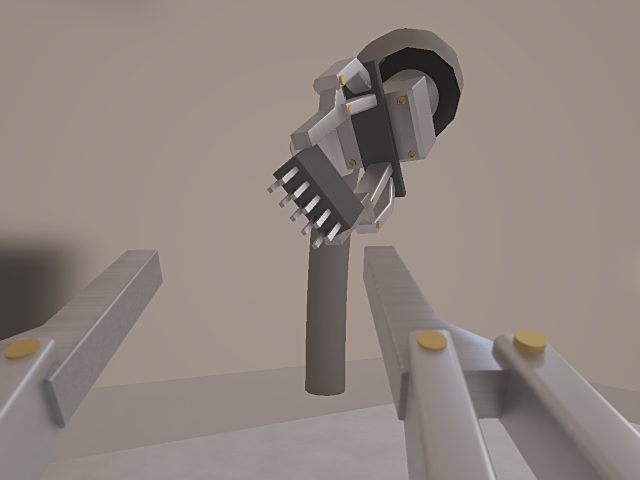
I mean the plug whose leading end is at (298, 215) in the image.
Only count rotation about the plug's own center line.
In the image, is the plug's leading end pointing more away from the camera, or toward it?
toward

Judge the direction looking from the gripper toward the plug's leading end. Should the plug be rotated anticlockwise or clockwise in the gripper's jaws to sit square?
anticlockwise
